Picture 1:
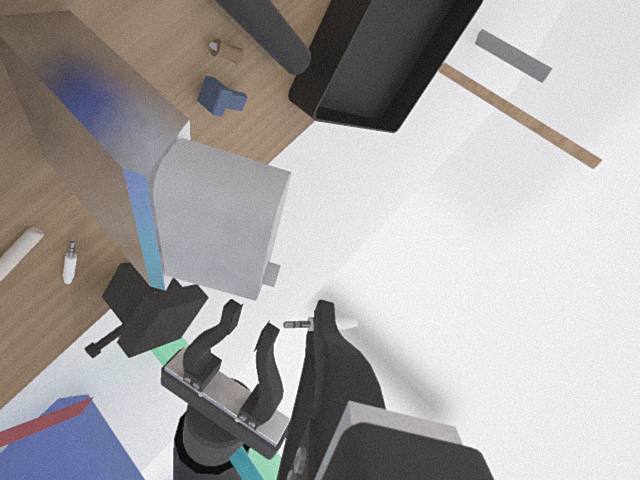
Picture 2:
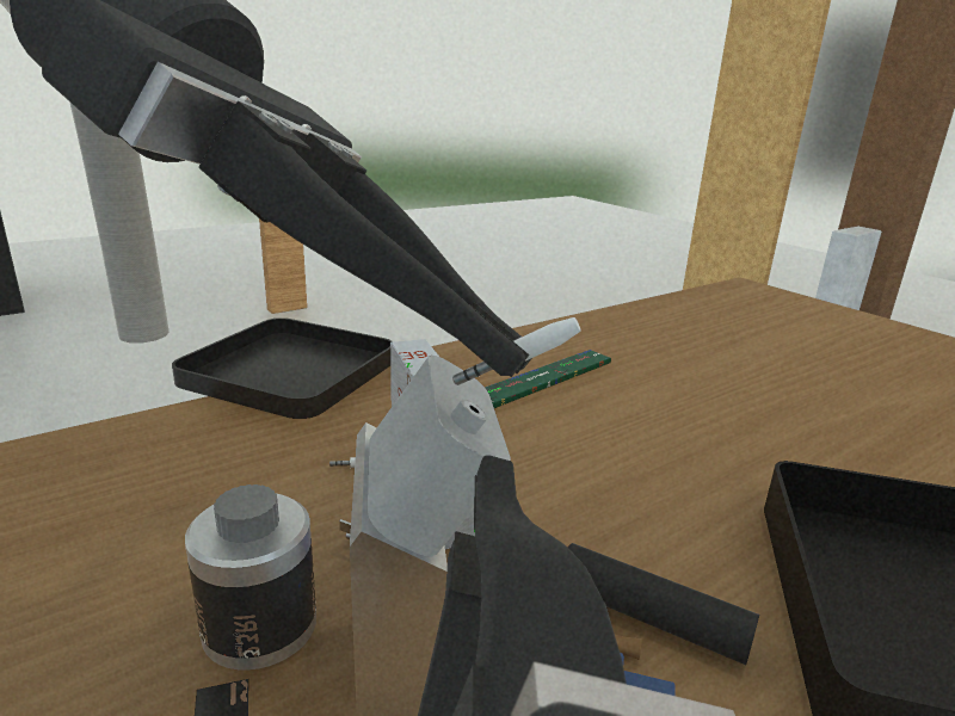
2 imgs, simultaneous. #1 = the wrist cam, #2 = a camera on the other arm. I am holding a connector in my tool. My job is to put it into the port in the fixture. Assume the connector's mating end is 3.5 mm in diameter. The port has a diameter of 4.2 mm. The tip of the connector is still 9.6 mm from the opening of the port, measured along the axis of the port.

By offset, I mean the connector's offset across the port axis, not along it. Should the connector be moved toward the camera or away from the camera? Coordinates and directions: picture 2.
away from the camera

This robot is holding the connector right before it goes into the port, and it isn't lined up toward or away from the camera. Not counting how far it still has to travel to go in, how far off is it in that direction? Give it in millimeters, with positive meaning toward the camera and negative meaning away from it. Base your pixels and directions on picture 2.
+18.6 mm

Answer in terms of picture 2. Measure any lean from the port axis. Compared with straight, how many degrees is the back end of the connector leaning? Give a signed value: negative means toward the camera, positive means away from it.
-3°

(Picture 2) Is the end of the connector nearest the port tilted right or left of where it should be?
left
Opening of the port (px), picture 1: [277, 276]
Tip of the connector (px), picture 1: [284, 325]
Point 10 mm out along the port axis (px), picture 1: [297, 282]
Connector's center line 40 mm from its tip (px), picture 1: [352, 322]
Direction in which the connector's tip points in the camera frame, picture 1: [-0.86, -0.08, -0.50]
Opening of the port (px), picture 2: [474, 409]
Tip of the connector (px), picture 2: [454, 380]
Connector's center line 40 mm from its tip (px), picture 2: [572, 326]
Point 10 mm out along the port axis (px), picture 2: [491, 386]
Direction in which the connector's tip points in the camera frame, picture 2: [-0.87, 0.40, 0.28]
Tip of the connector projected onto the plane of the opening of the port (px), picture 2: [437, 404]
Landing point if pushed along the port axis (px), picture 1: [264, 319]
